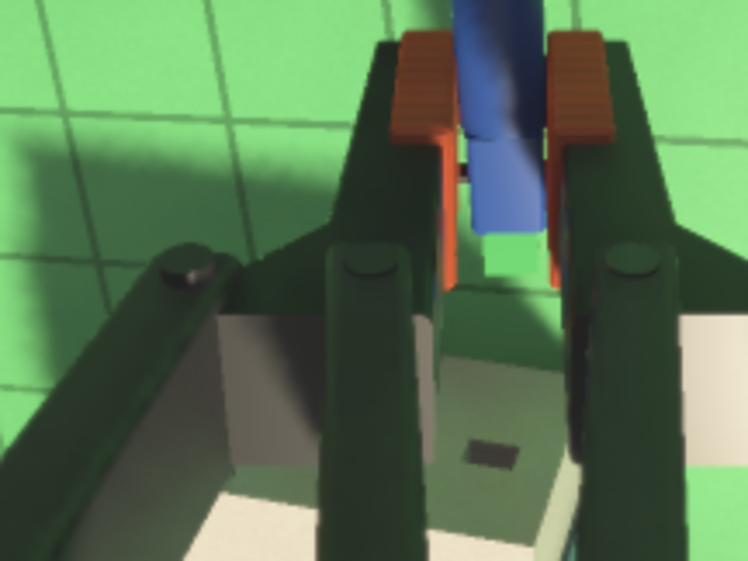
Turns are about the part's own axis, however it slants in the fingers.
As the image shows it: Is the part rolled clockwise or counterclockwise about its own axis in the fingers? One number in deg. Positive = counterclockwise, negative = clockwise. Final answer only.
0
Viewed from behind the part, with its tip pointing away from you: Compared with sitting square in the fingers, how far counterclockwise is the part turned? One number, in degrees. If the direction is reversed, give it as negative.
0
